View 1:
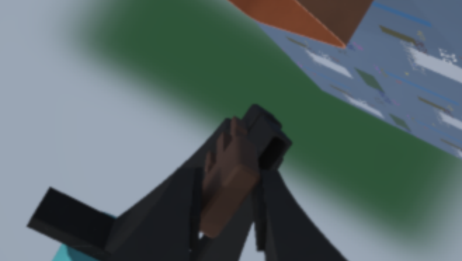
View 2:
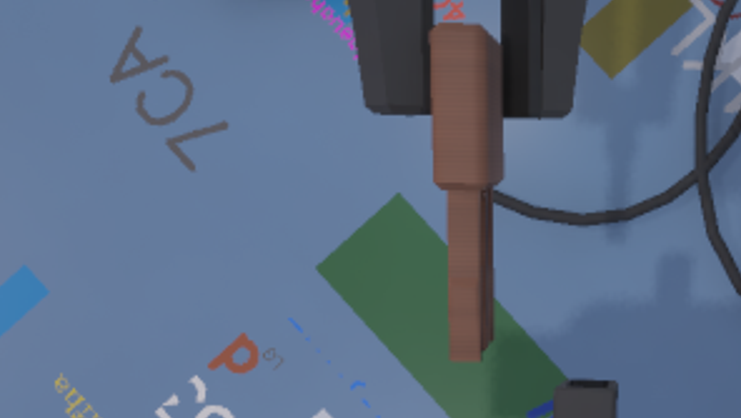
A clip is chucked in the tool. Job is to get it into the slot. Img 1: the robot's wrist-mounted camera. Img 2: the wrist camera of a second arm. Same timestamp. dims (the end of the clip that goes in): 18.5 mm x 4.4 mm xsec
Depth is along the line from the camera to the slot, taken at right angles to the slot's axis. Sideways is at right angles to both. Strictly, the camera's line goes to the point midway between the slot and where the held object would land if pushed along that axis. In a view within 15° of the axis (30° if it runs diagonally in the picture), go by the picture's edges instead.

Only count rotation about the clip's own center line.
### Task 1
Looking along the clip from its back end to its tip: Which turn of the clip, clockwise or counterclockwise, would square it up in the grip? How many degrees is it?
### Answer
31.4 degrees counterclockwise
